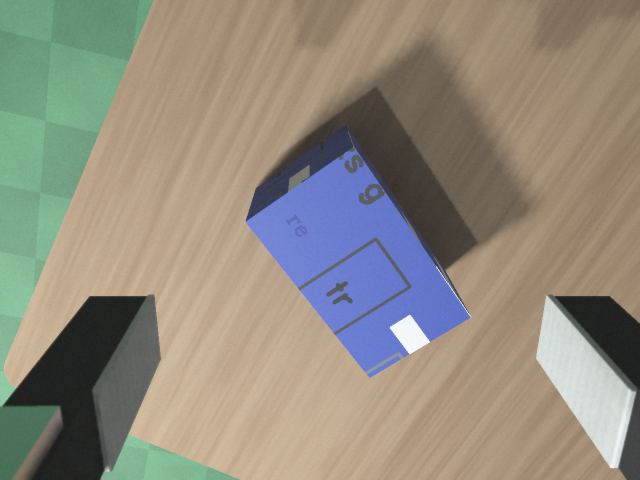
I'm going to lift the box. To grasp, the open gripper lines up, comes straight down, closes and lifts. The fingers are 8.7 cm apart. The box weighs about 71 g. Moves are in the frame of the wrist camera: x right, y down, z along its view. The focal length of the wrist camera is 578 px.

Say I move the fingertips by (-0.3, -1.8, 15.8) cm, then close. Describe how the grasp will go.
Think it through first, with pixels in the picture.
Open fingertips: (241, 243) and (415, 243)
Their height above the table: 1.5 cm
Way in: a finger hits the box at (431, 290).
Answer: A finger hits the box on the way in.

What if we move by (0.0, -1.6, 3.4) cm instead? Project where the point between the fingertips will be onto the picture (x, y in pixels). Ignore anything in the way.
(344, 254)
